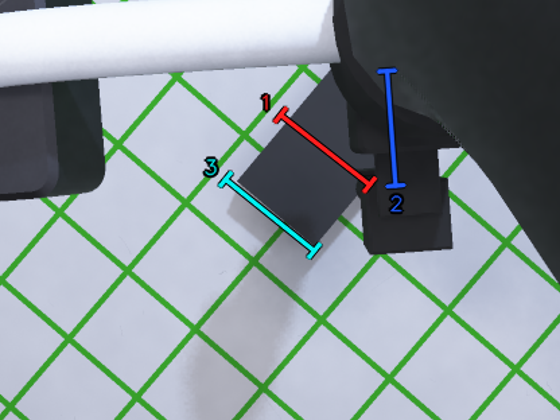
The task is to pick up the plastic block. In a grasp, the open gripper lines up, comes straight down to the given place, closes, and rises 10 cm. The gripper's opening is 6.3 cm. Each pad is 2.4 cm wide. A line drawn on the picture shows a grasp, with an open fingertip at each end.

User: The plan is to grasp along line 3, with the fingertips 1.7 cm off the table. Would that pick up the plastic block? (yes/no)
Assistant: yes
